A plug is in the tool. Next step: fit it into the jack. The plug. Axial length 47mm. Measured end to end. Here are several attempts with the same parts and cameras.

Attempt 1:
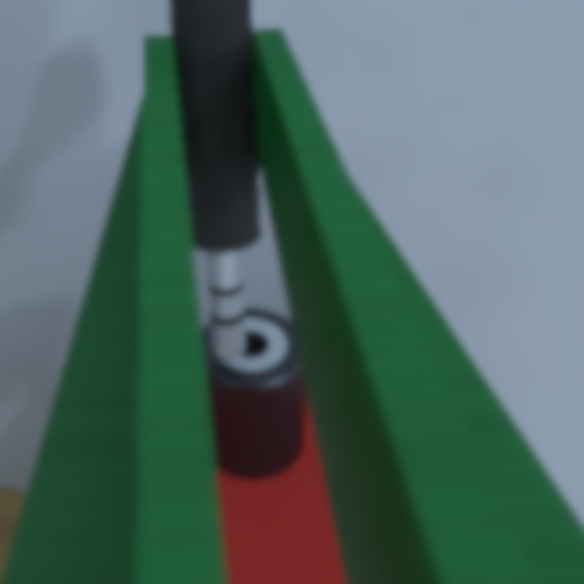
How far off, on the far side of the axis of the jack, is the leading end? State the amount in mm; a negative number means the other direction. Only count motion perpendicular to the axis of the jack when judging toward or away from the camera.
-2.7

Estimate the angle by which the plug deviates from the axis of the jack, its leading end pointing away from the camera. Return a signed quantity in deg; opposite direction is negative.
-13

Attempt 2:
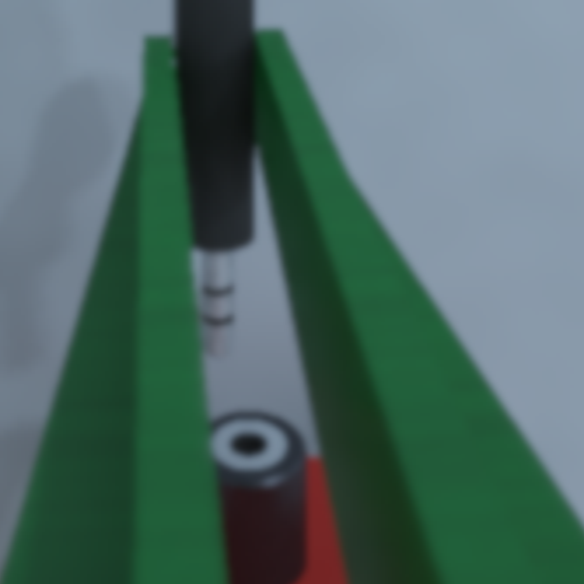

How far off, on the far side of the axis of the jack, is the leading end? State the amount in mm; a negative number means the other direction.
5.5

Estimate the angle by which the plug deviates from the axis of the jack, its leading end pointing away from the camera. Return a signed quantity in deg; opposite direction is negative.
-2

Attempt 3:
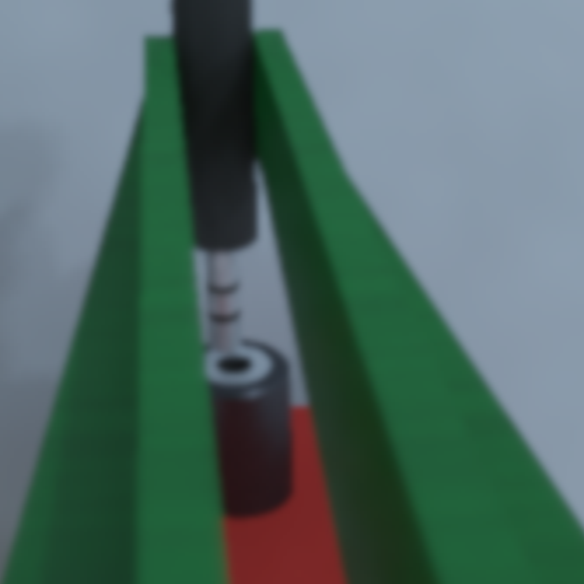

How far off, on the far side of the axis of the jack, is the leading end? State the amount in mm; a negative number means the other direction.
0.4

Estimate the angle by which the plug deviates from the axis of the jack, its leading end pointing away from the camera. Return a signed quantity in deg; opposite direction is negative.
5

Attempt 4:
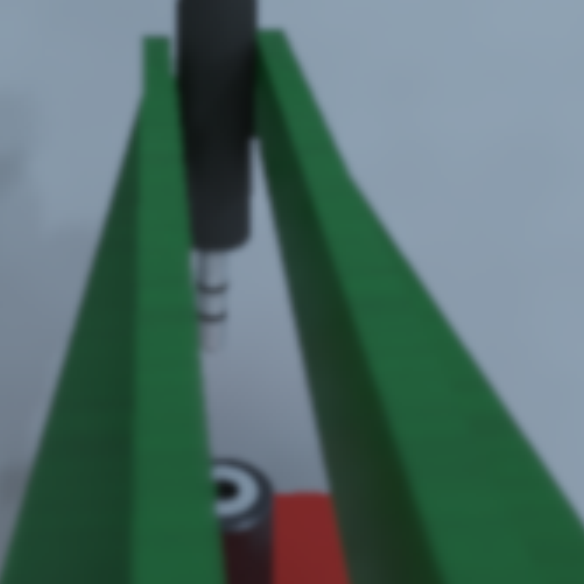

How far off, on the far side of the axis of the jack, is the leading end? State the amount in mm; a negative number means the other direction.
-1.1

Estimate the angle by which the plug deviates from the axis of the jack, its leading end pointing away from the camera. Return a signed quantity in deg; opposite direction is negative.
0

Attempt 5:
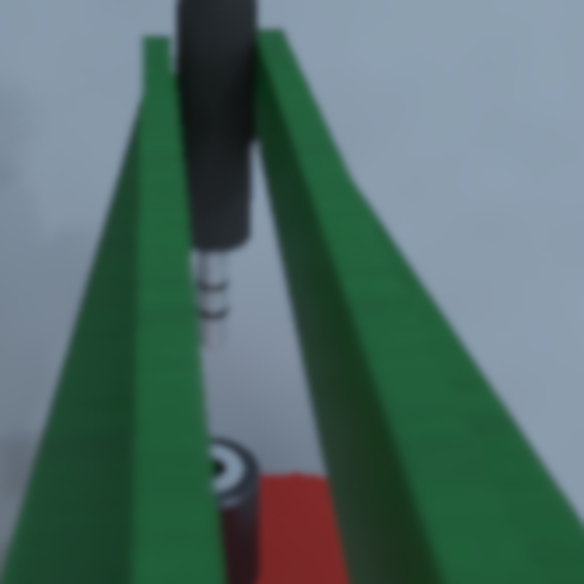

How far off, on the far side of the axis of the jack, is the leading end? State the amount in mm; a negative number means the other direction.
-2.6

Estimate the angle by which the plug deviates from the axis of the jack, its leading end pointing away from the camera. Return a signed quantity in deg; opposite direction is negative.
1

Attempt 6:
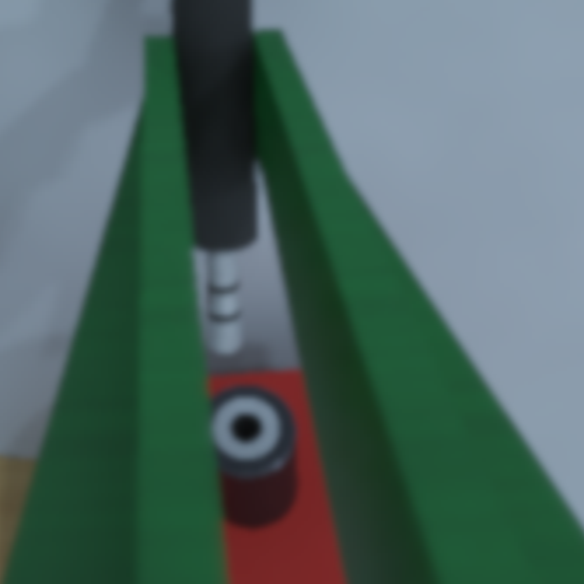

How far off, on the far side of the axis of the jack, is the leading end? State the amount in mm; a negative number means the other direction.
-0.8

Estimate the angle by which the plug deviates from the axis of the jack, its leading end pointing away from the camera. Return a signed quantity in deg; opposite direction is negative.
-24

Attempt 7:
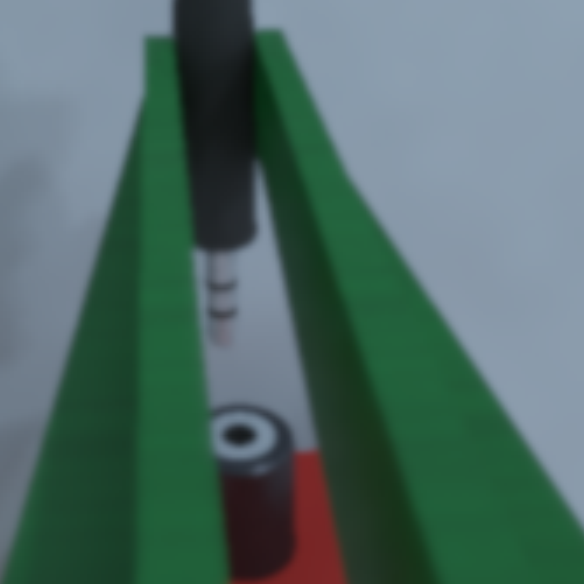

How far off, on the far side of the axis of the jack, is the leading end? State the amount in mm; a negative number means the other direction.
2.6

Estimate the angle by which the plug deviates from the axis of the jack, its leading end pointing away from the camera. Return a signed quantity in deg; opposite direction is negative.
4

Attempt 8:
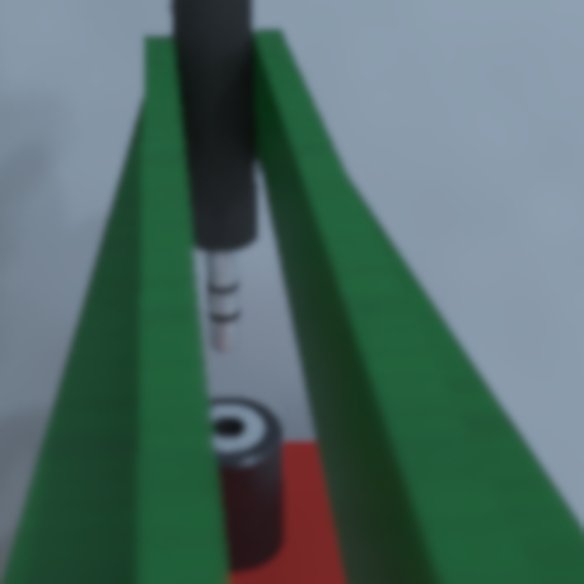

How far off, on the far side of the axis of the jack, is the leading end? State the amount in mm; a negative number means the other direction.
0.0

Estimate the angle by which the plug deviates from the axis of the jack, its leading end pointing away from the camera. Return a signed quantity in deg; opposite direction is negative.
0
